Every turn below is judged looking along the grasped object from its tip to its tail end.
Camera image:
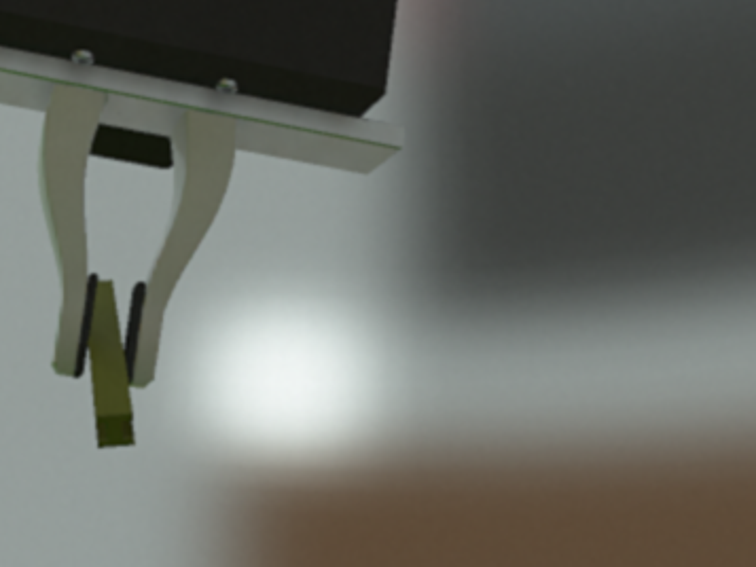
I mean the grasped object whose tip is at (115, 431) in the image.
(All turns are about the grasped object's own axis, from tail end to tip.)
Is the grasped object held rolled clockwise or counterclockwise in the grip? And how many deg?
counterclockwise, 15.8°
